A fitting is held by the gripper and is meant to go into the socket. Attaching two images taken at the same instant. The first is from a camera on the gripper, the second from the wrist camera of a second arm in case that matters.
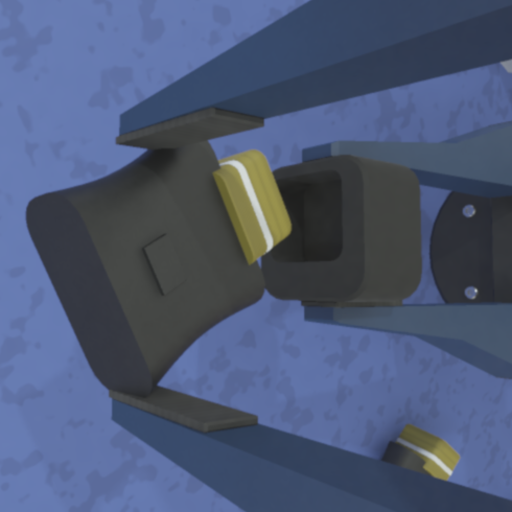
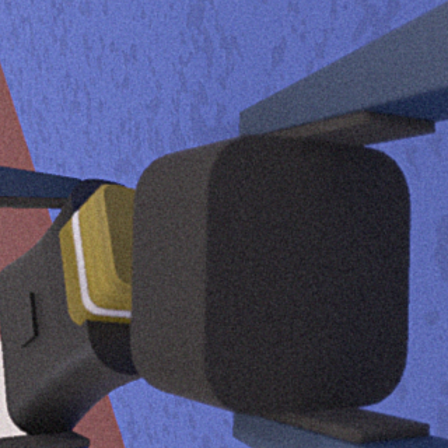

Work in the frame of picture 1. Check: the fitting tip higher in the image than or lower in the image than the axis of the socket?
higher
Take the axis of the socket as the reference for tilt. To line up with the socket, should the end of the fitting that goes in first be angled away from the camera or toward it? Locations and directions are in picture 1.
toward
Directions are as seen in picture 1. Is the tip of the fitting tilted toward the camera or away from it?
away
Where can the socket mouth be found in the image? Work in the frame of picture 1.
[304, 218]
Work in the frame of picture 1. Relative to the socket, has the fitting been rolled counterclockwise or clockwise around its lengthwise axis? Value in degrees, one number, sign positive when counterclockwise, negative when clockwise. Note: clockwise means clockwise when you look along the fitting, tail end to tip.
+4
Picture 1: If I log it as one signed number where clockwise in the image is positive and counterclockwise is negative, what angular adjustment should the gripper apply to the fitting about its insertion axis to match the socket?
4°
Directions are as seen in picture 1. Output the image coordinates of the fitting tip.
[242, 198]
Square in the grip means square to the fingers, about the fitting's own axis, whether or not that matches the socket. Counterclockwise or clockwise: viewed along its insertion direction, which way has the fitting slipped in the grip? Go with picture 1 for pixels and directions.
It has slipped counterclockwise in the grip.
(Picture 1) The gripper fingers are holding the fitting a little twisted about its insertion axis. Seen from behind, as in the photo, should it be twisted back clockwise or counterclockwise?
Clockwise
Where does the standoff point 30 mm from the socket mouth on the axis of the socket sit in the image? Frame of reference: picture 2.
[153, 254]
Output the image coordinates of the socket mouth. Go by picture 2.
[234, 253]
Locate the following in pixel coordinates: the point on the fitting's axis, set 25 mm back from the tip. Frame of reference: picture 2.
[97, 293]
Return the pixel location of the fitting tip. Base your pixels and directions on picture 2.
[157, 238]
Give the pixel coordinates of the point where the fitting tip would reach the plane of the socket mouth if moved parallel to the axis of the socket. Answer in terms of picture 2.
[226, 235]
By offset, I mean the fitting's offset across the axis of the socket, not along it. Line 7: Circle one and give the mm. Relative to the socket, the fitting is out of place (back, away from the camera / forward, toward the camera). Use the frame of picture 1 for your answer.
Forward, toward the camera, 1.1 mm
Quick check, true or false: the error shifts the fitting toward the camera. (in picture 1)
True
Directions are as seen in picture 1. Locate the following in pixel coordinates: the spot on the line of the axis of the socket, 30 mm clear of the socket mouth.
[223, 210]
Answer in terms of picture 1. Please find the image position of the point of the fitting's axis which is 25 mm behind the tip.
[181, 238]
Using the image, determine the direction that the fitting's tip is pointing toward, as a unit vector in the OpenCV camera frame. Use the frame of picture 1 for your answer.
[0.69, -0.41, 0.60]
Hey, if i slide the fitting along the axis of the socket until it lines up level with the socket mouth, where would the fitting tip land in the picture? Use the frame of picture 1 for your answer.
[308, 206]
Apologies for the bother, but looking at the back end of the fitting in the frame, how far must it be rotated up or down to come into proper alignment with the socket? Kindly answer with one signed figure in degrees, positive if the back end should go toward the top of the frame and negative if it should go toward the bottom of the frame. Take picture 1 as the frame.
+25°
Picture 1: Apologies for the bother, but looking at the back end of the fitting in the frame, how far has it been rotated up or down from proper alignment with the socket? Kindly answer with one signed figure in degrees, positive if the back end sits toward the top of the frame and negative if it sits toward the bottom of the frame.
-25°
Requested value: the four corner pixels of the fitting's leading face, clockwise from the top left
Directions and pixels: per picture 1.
[195, 169], [262, 147], [294, 231], [225, 243]
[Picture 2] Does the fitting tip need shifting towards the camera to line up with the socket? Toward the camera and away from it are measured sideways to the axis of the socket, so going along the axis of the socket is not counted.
no
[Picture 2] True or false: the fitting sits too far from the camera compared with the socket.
False
